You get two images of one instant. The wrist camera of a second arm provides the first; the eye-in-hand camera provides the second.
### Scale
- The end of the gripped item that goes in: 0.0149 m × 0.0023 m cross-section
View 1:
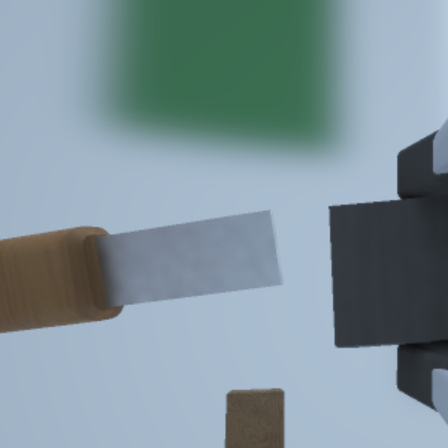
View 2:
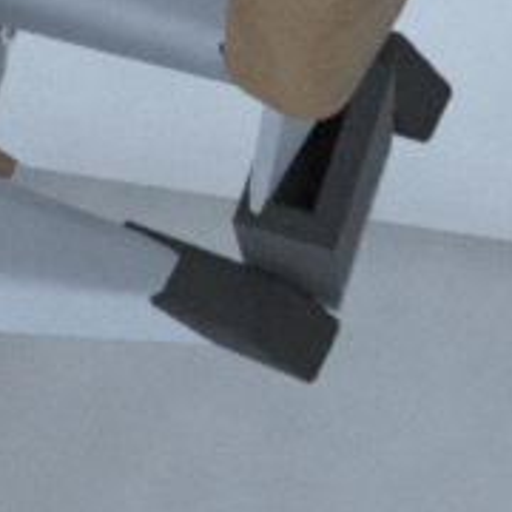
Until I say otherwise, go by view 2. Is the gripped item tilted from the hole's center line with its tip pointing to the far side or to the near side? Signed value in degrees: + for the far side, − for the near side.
+1
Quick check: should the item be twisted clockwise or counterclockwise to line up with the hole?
counterclockwise
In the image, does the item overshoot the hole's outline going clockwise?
Yes.
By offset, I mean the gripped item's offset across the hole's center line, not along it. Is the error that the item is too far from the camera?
No
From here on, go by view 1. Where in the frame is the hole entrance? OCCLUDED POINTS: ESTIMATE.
(341, 280)
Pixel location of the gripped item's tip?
(277, 247)
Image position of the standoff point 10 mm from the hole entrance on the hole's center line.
(291, 284)
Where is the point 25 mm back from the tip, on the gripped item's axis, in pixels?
(165, 263)
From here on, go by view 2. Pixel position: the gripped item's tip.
(285, 160)
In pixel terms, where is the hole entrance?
(315, 142)
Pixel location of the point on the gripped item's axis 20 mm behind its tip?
(299, 101)
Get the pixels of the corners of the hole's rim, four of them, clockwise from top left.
(317, 75), (355, 86), (313, 211), (273, 200)
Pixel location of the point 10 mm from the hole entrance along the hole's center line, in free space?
(312, 114)
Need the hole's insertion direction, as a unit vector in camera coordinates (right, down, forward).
[-0.01, 0.43, 0.90]
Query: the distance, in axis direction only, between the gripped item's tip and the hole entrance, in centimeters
1.24
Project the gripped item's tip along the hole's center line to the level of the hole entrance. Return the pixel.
(290, 193)
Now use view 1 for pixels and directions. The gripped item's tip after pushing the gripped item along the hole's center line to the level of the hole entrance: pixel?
(338, 242)
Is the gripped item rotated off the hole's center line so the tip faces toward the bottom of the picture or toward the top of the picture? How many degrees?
3° up
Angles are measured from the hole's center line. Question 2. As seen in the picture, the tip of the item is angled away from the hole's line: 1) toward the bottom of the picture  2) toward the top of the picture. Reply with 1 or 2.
2
